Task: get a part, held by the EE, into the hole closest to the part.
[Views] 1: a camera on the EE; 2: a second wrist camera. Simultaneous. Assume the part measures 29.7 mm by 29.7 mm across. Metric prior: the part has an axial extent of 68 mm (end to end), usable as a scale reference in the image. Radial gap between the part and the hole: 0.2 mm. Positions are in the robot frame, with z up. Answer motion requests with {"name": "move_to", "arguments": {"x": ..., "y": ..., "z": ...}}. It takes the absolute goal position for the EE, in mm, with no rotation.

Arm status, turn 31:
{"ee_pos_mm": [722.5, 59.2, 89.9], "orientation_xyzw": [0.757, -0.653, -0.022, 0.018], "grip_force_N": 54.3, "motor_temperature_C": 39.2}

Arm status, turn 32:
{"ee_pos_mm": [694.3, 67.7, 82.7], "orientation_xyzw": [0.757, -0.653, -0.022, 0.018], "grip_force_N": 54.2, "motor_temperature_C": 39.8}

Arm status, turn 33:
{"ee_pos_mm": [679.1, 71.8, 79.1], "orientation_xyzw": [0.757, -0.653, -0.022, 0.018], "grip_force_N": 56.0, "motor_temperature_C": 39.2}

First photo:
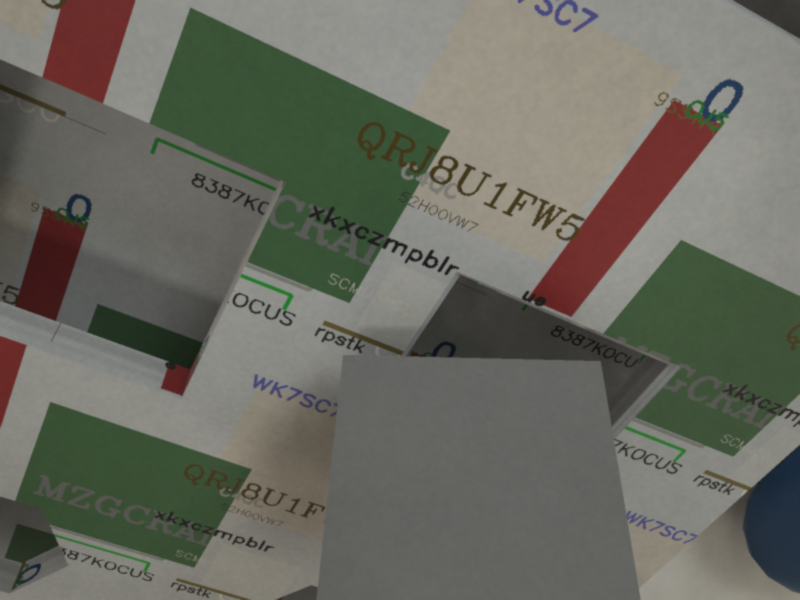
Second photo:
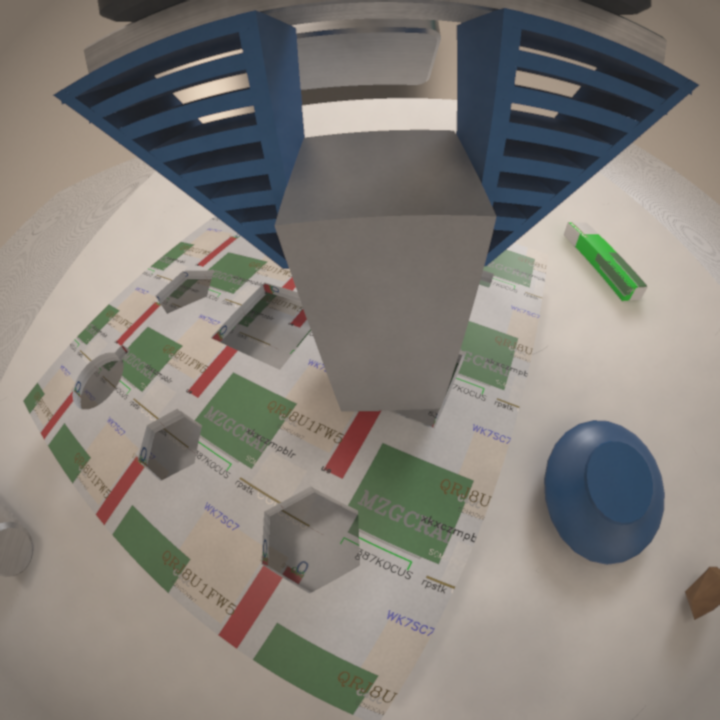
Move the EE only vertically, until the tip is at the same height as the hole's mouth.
{"name": "move_to", "arguments": {"x": 679.1, "y": 71.8, "z": 75.2}}

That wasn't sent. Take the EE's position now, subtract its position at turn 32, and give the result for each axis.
[-15.2, 4.1, -3.6]

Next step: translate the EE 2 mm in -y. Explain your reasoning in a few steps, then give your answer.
Now at [679.1, 71.8, 79.1]
Move by [0.0, -2.0, 0.0]
x: 679.1 + 0.0 = 679.1
y: 71.8 - 2.0 = 69.8
z: 79.1 + 0.0 = 79.1
Final answer: {"name": "move_to", "arguments": {"x": 679.1, "y": 69.8, "z": 79.1}}
